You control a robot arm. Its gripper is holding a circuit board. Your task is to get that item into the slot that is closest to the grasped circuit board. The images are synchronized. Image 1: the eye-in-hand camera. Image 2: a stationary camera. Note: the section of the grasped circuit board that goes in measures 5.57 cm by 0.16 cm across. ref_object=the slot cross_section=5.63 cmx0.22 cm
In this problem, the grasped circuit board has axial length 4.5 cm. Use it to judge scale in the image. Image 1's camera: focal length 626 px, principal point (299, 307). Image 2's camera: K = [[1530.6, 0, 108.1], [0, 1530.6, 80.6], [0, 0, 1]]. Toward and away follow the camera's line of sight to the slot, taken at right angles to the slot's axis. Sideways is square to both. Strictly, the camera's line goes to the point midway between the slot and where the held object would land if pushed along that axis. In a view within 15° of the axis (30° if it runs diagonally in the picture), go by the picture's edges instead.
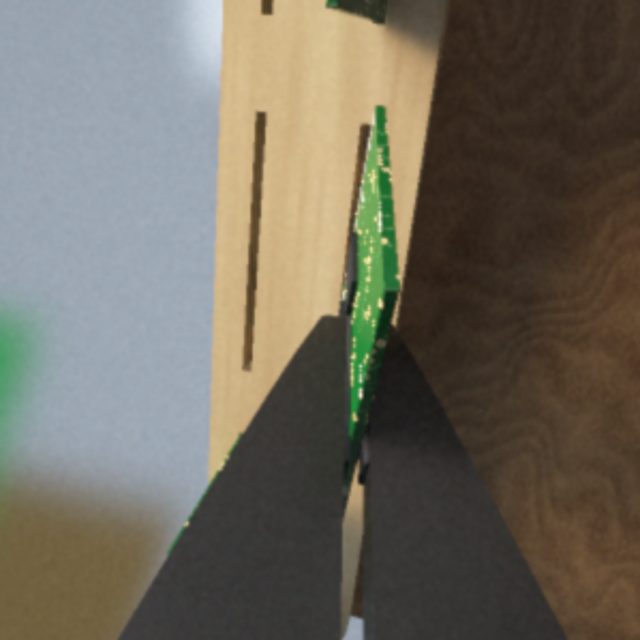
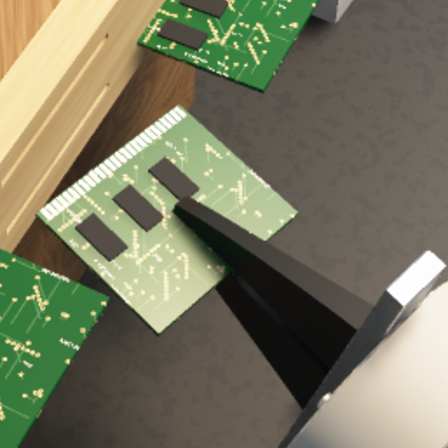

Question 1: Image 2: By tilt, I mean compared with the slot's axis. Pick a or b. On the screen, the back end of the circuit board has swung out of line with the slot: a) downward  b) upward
a

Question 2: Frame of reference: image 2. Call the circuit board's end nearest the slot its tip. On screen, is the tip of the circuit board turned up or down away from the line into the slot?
up

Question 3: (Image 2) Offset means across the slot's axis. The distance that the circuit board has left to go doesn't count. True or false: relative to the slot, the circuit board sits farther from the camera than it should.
True

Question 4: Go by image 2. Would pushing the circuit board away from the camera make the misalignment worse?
Yes

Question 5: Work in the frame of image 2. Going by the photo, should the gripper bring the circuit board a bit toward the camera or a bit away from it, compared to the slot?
A bit toward the camera, 5 mm.

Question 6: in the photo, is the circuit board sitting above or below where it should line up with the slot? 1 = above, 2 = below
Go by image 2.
1

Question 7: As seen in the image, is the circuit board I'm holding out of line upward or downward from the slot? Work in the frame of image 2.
upward
